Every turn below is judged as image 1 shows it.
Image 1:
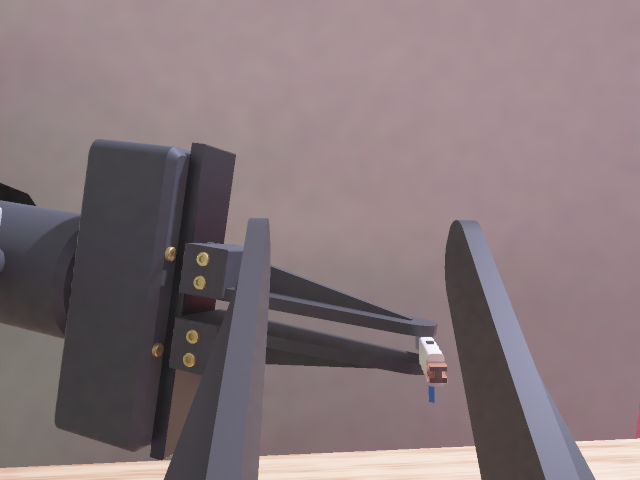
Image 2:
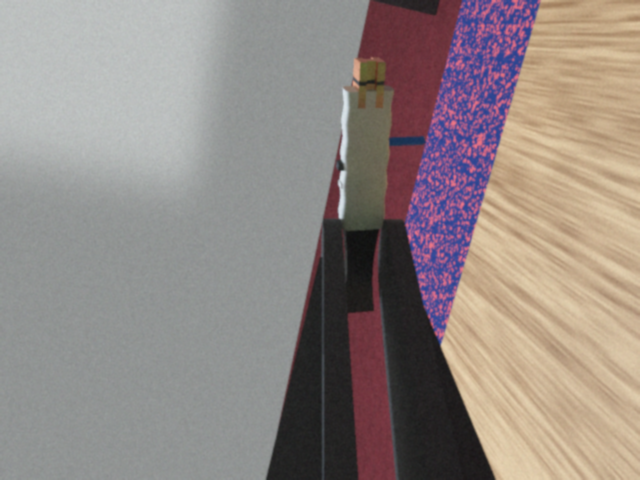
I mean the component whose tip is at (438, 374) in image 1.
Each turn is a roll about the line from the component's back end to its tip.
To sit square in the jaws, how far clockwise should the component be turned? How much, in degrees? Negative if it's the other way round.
+9
